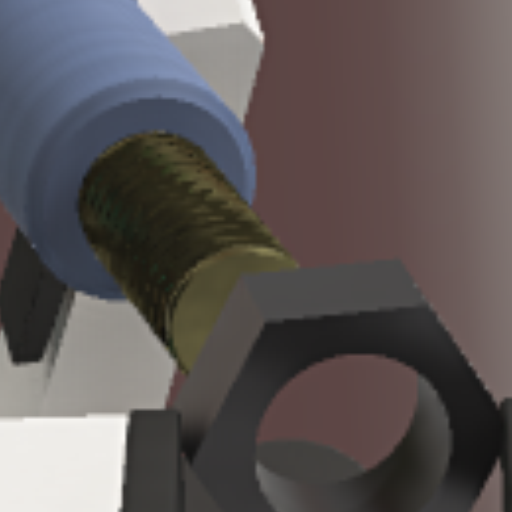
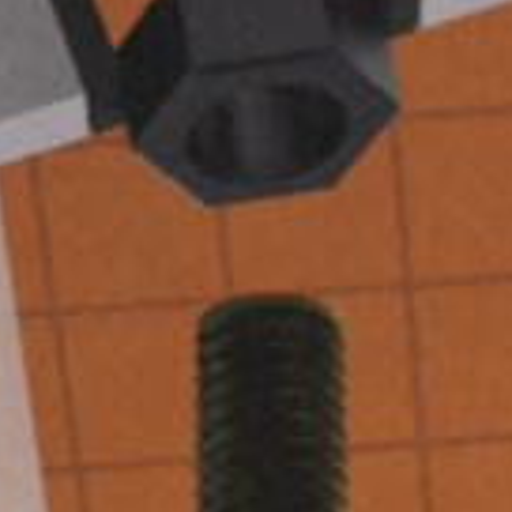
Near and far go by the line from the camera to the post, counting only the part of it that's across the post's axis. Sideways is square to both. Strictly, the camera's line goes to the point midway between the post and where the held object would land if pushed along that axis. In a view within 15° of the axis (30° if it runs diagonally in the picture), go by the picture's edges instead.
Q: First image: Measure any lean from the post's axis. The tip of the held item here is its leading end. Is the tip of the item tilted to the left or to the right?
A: The tip is tilted to the right.
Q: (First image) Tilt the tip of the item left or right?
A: Left
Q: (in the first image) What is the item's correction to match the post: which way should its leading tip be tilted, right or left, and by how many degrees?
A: Left, 4.1 degrees
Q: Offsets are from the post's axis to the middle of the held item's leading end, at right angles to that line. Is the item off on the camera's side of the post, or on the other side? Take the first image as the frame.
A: the camera's side
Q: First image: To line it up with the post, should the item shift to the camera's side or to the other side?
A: the other side
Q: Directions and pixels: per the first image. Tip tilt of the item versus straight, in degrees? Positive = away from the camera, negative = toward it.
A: +9.6°
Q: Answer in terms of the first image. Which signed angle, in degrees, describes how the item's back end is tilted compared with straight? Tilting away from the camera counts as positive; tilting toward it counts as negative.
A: -9.6°
